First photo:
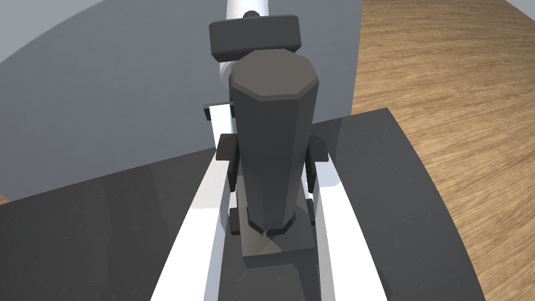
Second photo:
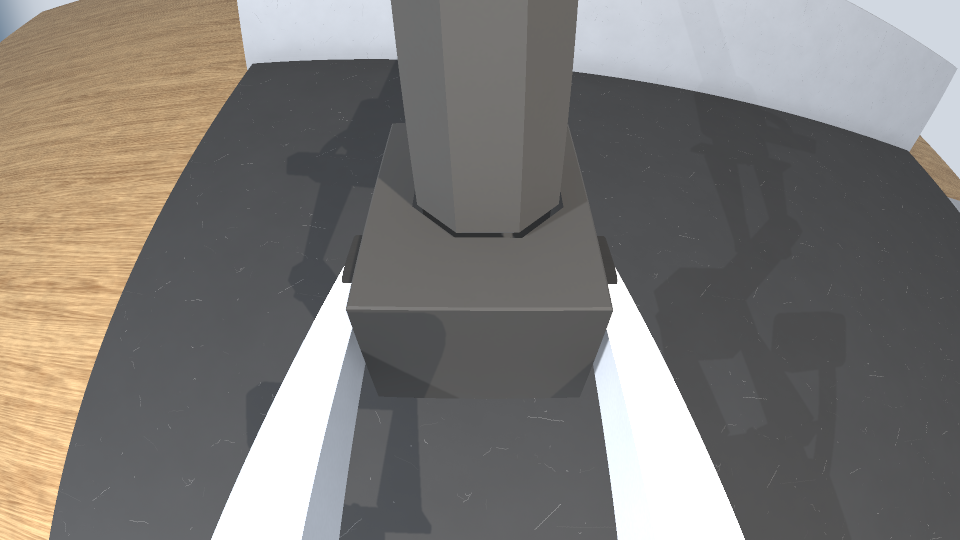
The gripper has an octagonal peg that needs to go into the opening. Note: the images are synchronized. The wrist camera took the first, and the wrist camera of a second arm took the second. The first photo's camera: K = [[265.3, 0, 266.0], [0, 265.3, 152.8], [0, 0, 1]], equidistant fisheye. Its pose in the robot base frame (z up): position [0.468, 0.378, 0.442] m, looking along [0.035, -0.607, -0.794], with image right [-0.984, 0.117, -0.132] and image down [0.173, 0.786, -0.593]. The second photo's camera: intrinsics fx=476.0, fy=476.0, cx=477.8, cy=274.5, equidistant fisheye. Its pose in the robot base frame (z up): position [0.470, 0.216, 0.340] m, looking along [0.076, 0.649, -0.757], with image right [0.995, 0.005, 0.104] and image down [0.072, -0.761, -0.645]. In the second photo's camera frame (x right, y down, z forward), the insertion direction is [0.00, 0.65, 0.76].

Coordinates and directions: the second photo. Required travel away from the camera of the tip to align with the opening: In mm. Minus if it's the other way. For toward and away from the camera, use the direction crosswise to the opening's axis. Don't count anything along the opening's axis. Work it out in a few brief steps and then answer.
The second photo: tip at (488, 190), opening at (487, 186)
The first photo: tip at (270, 209), opening at (271, 213)
Let g be the gap along the axis, d the offset away from the second photo's camera, and s the offset to the right in the second photo
s ≈ 0.1 mm
In the second photo it looks -0.8 mm out along the axis: 0.78 g + 0.62 d = -0.8
In the first photo it looks 2.5 mm out along the axis: 0.41 g - 0.91 d - 0.07 s = 2.5
Solving: g = 0.9 mm, d = -2.4 mm
Final answer: 2.4
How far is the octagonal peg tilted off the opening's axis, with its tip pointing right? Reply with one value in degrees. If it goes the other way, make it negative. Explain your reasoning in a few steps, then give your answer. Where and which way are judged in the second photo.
Tip at (488, 190)
30 mm back along its center line: (486, 66)
If it were straight, that would be at (490, 66)
The difference has a component of 4.0 px left
At about 5.38 px/mm, that's 4.0 / 5.38 = 0.7 mm
Its rear end leans asin(0.7 / 30) = 1° that way, so its tip points right
Final answer: 1
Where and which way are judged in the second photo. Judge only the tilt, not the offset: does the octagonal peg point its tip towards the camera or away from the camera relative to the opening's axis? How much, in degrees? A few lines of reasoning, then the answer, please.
Tip at (488, 190)
30 mm back along its center line: (486, 66)
If it were straight, that would be at (490, 66)
The difference has a component of 0.7 px away from the camera
At about 2.13 px/mm, that's 0.7 / 2.13 = 0.3 mm
Its rear end leans asin(0.3 / 30) = 1° that way, so its tip points towards the camera
Final answer: towards, 1 degree
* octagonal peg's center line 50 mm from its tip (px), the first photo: (271, 171)
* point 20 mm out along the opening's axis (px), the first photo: (270, 200)
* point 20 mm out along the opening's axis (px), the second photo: (489, 110)
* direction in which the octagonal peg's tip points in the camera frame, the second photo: [0.02, 0.66, 0.75]
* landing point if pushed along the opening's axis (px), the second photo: (487, 193)
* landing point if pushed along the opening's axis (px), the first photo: (270, 210)
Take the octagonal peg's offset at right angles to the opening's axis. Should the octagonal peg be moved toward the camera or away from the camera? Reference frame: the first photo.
toward the camera
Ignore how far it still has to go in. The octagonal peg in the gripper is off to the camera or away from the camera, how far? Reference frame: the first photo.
Away from the camera, 2.3 mm.
